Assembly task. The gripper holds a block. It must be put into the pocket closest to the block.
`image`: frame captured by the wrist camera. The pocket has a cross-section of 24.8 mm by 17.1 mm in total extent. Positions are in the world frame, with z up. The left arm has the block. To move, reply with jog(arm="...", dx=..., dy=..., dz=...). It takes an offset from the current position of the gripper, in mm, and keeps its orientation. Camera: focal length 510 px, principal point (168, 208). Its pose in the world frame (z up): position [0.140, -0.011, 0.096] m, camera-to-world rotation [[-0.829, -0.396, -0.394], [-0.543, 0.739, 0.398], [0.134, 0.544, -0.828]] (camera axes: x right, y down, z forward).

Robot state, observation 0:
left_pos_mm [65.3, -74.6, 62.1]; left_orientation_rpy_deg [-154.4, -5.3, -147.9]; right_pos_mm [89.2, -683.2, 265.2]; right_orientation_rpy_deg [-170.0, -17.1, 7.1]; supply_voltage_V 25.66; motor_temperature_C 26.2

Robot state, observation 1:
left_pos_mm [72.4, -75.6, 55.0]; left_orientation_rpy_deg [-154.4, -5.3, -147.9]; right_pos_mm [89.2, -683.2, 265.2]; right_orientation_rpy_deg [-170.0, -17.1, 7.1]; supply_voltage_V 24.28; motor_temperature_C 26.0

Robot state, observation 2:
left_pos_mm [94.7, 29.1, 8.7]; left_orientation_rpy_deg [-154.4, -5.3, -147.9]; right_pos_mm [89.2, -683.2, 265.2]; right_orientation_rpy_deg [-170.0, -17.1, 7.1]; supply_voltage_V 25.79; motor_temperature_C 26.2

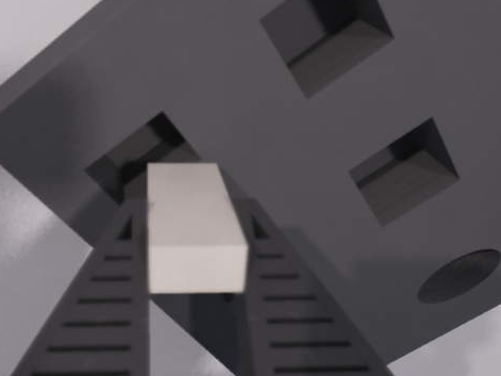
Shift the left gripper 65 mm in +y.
jog(arm="left", dx=0.0, dy=65.0, dz=0.0)

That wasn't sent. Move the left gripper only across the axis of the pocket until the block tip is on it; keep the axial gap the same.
jog(arm="left", dx=9.4, dy=2.4, dz=0.0)
